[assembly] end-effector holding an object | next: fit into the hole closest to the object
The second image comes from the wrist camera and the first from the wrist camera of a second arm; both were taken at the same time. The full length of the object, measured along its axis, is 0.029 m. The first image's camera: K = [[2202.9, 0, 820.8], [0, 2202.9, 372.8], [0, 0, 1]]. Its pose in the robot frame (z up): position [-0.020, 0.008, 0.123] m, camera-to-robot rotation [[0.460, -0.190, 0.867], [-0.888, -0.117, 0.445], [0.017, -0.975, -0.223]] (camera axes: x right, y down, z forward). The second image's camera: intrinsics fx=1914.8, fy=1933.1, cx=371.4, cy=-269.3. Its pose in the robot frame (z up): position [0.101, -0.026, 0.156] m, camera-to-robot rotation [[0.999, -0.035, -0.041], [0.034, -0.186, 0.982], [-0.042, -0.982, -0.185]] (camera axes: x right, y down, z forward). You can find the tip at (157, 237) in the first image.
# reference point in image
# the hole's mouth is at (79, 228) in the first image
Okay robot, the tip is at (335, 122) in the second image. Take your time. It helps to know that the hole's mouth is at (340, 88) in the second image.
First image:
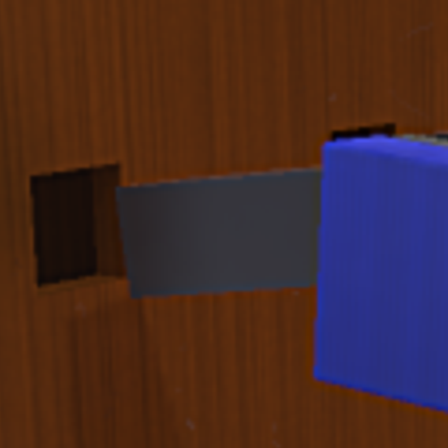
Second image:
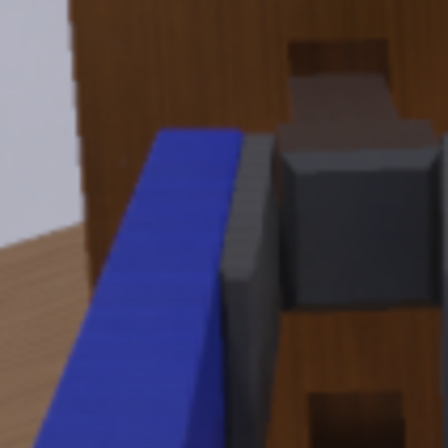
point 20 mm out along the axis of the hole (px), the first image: (304, 255)
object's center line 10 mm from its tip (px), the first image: (280, 227)
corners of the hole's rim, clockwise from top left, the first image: (29, 175), (120, 162), (126, 278), (37, 297)
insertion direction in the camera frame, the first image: [-0.89, -0.12, 0.45]
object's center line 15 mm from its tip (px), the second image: (348, 174)
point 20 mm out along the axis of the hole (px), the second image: (326, 191)
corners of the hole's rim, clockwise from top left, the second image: (287, 41), (388, 38), (392, 135), (292, 138)
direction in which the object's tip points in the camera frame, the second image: [-0.08, -0.04, 1.00]
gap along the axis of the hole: 7.2 mm
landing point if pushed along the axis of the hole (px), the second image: (340, 88)
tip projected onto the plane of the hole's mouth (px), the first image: (79, 228)
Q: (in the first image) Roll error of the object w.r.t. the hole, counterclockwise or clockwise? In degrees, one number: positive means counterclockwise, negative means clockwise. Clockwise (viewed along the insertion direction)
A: -2
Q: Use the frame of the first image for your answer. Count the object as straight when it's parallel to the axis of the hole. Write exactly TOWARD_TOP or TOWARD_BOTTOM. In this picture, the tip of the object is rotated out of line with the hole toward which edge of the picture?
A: TOWARD_BOTTOM
